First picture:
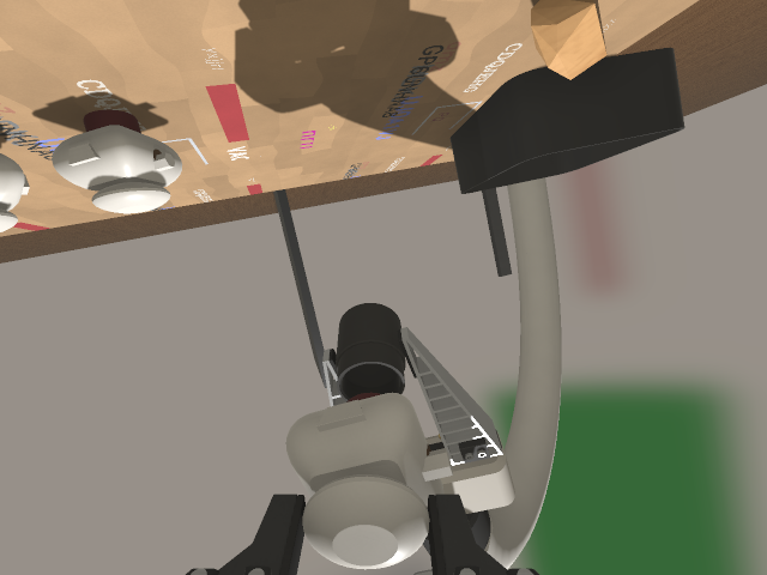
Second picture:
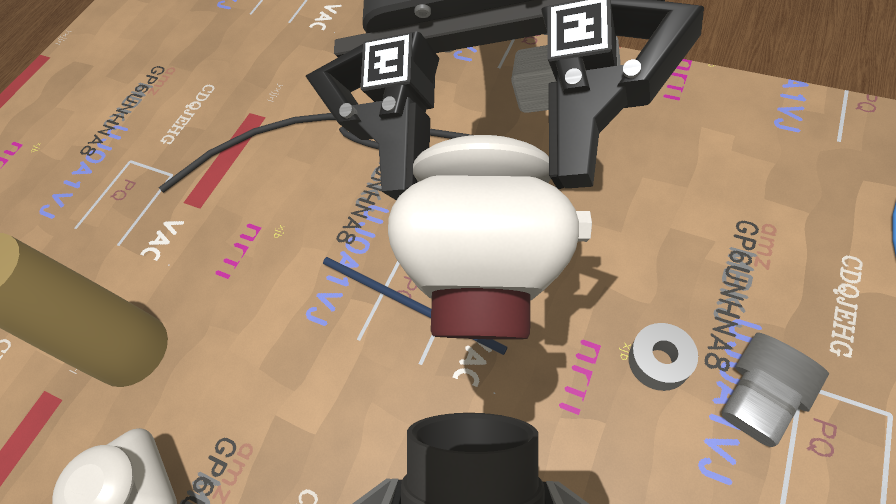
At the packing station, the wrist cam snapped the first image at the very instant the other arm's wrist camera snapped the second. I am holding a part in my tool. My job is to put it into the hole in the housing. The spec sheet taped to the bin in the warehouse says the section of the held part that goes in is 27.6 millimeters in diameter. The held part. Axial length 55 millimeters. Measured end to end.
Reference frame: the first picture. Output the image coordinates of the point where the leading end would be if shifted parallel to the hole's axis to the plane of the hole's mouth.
[370, 375]
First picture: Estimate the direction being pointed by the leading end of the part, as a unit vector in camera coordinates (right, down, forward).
[0.00, -0.41, 0.91]
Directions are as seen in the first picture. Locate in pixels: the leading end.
[370, 416]
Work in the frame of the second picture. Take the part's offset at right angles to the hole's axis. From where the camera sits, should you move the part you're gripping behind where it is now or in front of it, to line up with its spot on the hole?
In front
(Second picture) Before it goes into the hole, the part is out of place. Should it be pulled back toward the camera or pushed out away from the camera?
Pulled back
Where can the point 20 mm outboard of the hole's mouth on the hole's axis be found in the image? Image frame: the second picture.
[472, 355]
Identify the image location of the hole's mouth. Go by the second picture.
[472, 430]
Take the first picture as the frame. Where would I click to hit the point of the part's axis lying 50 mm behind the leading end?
[365, 529]
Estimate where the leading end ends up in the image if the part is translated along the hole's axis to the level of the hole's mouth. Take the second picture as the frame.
[479, 422]
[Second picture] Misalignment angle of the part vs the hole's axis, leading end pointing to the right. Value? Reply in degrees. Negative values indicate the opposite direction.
-1
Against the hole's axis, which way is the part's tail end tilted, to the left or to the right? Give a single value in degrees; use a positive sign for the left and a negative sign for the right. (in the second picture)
-1
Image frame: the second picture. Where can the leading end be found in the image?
[480, 337]
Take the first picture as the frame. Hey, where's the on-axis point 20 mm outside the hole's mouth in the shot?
[371, 419]
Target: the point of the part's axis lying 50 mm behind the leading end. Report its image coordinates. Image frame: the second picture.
[482, 165]
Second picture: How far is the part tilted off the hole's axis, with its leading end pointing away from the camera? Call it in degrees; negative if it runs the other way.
-10
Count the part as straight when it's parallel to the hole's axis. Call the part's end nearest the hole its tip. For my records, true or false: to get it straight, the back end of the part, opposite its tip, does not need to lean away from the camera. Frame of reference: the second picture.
True
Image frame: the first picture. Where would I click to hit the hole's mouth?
[371, 386]
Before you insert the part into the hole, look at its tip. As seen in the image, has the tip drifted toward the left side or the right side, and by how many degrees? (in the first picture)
The right side, 2 degrees
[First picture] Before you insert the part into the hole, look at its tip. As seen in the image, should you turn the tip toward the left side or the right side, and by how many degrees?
The left side, 2 degrees
